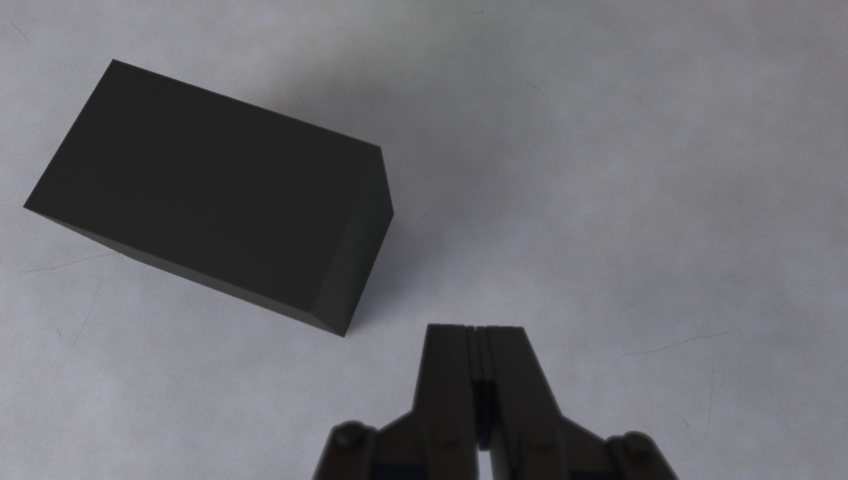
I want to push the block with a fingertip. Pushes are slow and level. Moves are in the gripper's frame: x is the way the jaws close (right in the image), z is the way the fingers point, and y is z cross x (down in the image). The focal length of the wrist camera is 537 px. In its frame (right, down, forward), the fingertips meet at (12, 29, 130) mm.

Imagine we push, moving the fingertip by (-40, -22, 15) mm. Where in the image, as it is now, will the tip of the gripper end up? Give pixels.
(320, 247)

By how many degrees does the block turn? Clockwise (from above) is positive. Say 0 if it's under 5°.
0

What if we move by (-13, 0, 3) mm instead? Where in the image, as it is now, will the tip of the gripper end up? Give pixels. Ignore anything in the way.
(421, 350)

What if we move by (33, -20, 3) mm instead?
(617, 283)

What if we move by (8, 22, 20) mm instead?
(494, 390)

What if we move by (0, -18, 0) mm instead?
(477, 290)

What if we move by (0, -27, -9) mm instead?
(482, 266)

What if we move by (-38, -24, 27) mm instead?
(335, 228)

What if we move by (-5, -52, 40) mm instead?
(457, 123)
